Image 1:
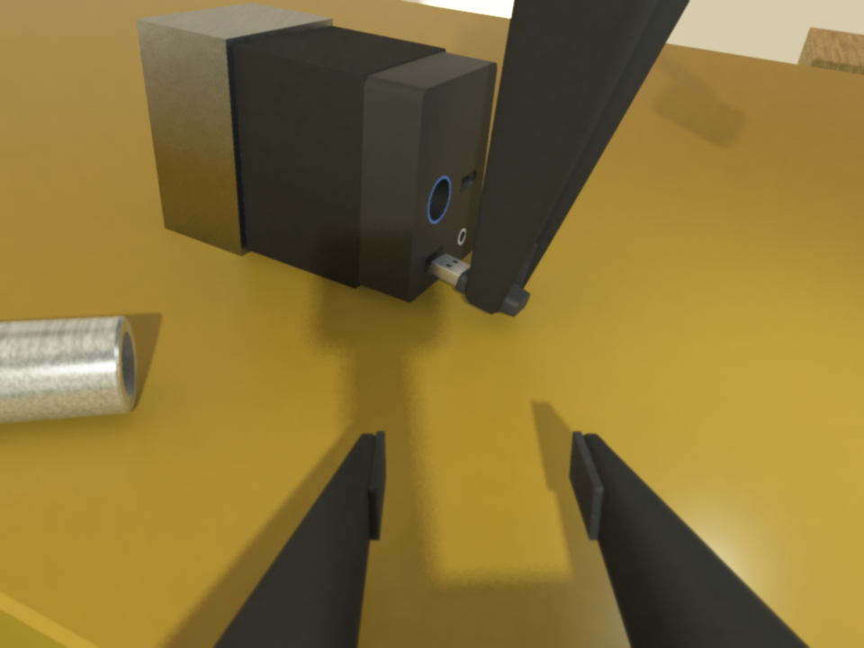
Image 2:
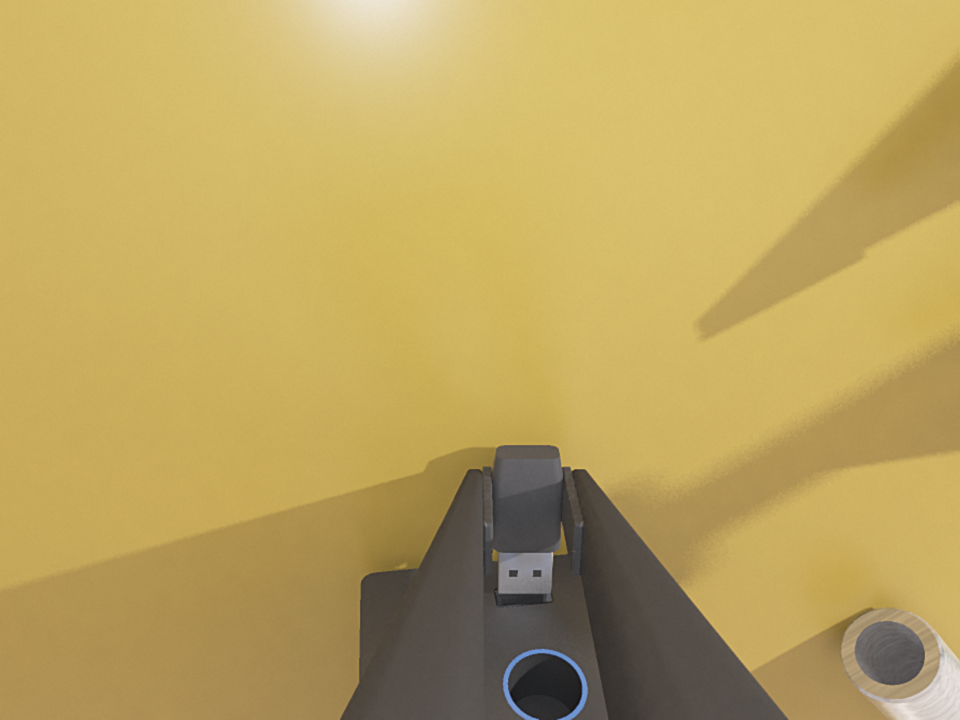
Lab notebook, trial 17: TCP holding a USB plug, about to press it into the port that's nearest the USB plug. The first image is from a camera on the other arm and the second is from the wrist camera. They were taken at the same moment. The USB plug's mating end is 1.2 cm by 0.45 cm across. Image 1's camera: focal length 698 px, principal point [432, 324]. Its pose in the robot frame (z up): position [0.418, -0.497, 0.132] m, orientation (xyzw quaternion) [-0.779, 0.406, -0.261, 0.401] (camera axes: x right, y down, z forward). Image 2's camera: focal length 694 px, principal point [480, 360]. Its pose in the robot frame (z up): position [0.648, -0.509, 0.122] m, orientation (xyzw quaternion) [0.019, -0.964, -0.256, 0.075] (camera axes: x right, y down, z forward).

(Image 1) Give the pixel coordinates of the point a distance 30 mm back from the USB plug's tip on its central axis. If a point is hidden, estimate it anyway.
[509, 298]

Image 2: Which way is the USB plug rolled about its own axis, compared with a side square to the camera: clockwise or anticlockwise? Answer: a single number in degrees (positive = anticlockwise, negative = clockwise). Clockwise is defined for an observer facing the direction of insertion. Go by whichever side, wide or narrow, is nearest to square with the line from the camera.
4.5

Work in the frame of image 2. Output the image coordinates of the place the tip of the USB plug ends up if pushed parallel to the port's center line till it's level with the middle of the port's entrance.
[523, 591]

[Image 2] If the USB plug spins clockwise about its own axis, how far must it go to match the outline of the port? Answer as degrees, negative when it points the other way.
-7.8

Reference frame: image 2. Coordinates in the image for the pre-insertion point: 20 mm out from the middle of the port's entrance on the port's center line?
[527, 530]

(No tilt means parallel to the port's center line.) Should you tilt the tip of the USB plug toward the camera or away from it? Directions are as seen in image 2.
away

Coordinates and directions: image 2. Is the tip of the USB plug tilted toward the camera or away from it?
toward

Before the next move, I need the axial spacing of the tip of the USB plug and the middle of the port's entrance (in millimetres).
1.4 mm

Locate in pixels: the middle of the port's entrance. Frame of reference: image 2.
[523, 595]

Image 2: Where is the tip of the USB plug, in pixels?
[524, 587]

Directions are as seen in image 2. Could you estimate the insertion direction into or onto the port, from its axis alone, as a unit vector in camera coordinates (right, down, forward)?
[-0.01, 0.87, 0.50]

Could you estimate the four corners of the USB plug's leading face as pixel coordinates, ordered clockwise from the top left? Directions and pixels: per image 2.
[497, 581], [549, 581], [551, 594], [498, 594]

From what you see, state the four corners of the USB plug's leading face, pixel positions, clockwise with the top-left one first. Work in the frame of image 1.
[431, 261], [445, 252], [442, 263], [427, 272]

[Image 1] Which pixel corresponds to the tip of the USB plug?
[436, 262]

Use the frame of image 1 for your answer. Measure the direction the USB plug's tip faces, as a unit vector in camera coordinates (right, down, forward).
[-0.85, -0.45, 0.28]

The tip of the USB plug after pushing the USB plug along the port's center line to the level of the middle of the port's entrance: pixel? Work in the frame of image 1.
[433, 261]

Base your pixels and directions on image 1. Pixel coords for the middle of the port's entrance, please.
[434, 258]

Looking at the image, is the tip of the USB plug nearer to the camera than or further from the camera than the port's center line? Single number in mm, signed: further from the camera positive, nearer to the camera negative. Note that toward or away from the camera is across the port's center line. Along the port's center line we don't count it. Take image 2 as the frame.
1.0

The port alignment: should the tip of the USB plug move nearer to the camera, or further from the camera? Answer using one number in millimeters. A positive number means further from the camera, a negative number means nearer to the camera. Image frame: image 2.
-1.0

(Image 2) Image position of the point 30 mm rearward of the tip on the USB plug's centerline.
[527, 473]

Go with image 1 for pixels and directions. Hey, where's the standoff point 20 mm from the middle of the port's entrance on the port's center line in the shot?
[483, 274]

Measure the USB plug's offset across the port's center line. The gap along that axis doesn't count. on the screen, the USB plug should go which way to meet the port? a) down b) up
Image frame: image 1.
b

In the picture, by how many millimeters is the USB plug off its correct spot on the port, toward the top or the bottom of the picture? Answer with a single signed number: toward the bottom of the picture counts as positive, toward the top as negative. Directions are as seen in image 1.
+1.0 mm
